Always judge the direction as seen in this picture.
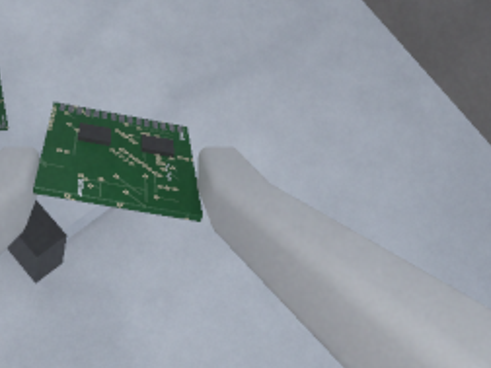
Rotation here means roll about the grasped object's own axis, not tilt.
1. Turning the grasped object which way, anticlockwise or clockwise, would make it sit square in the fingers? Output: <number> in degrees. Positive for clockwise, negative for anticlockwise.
-11
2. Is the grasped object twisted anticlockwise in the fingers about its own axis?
no
